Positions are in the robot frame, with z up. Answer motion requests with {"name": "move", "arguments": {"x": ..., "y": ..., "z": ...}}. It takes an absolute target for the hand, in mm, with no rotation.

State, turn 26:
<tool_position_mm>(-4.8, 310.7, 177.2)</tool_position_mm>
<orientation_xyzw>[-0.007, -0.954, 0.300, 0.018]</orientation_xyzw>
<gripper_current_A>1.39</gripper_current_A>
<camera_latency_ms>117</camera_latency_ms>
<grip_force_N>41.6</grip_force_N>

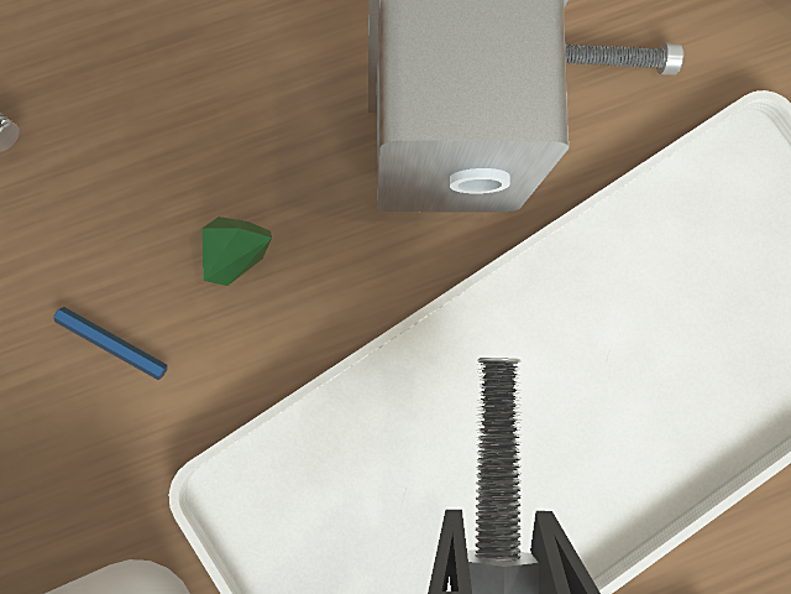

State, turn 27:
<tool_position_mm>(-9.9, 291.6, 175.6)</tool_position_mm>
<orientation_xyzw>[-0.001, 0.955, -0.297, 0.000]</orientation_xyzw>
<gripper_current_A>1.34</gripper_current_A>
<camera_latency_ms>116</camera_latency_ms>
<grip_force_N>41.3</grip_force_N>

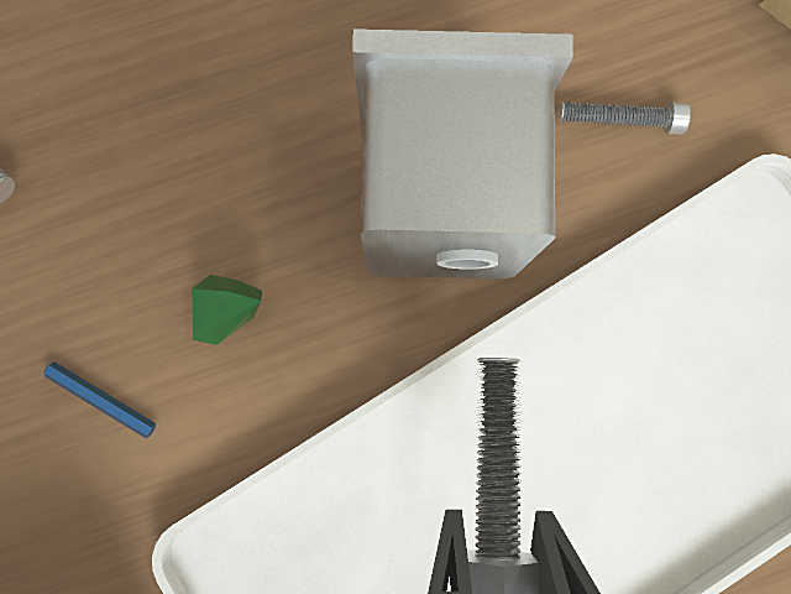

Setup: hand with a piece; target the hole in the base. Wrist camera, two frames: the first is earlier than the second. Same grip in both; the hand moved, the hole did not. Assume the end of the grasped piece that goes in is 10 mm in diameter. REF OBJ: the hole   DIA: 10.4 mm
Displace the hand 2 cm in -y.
{"name": "move", "arguments": {"x": -9.9, "y": 271.6, "z": 175.6}}
